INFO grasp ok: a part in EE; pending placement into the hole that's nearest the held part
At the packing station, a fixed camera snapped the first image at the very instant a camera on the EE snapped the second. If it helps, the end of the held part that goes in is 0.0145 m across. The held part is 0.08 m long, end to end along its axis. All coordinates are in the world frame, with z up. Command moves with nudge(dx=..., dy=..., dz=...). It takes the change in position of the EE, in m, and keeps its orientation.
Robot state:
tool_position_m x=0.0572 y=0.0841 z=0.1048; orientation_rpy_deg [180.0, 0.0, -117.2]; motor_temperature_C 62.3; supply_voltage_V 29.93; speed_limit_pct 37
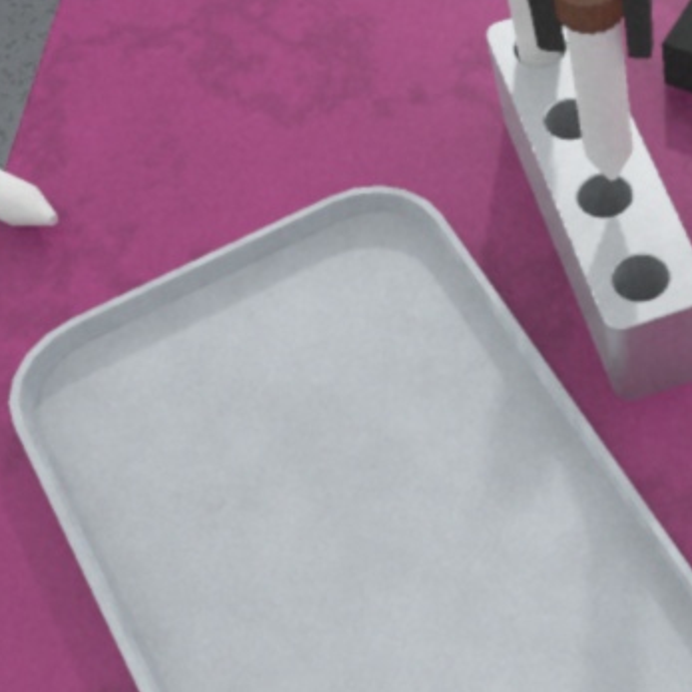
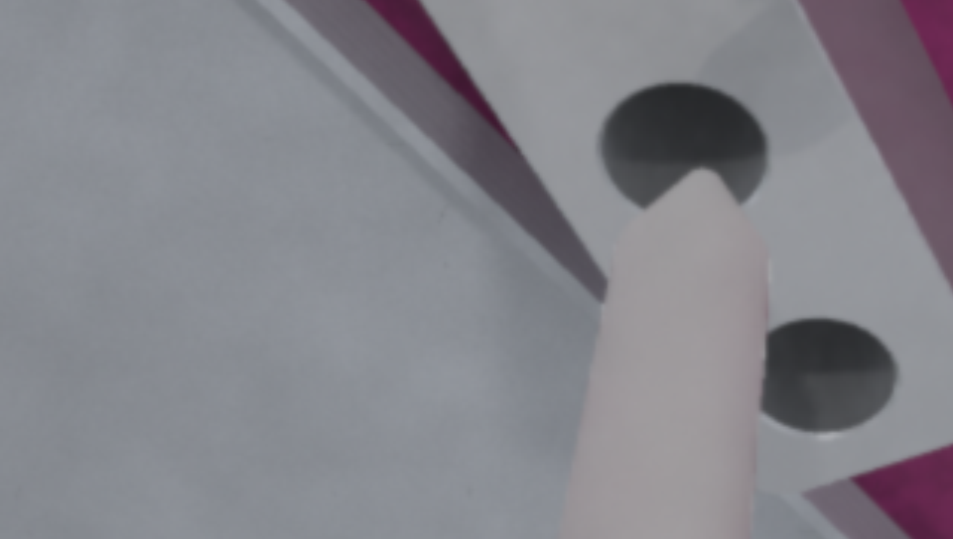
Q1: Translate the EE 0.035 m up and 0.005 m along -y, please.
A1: nudge(dx=0.0000, dy=-0.0050, dz=0.0350)
